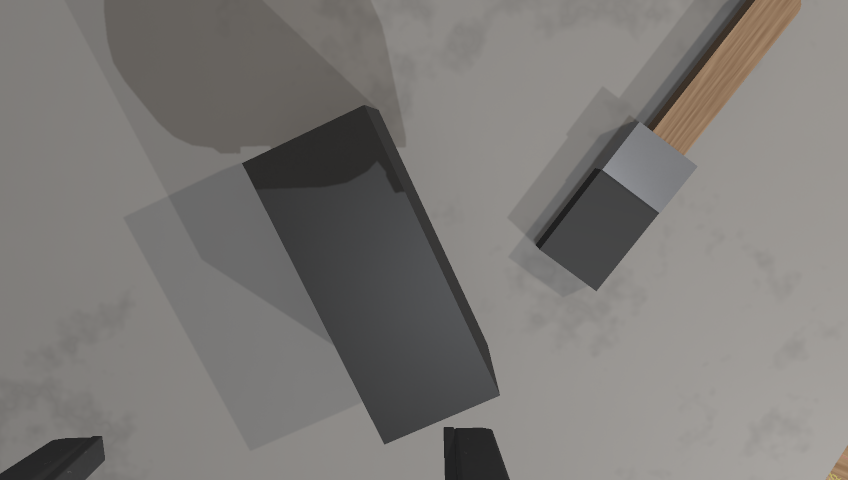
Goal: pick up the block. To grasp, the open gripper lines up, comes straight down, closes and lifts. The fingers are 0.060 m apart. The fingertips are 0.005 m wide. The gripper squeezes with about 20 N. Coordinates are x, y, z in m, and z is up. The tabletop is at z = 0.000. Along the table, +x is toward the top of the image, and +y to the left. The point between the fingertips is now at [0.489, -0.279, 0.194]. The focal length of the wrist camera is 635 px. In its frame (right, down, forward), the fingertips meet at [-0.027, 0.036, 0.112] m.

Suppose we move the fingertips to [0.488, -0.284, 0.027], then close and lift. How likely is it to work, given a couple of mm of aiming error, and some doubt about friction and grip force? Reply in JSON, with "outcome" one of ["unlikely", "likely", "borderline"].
{"outcome": "borderline"}

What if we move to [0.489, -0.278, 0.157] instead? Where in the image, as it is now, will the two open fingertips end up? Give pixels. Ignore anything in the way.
[185, 369] and [441, 362]

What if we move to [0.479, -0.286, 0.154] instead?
[222, 401] and [470, 395]
